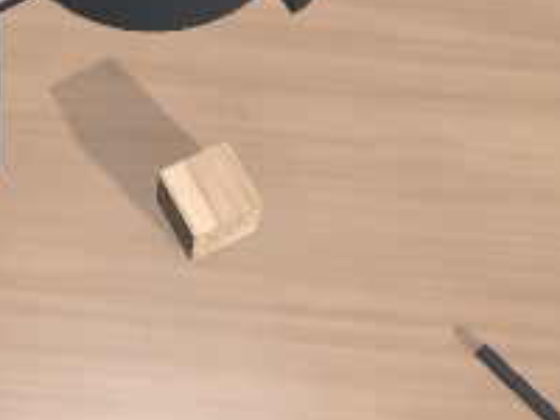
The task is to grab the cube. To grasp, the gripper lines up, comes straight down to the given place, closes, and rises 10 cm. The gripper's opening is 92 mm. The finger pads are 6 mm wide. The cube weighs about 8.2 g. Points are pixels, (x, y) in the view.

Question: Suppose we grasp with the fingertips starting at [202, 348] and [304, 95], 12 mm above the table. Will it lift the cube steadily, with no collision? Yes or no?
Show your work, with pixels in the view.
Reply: Way in: clear.
The fingers overlap it by 12 mm from their tips.
They meet a corner or a slope.
That's too steep for friction to hold.
Answer: No
